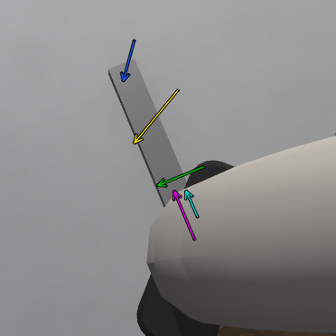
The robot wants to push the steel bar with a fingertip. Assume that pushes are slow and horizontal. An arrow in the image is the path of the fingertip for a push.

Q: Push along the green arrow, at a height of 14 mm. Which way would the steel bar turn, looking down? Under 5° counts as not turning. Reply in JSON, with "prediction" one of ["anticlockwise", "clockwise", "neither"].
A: {"prediction": "clockwise"}
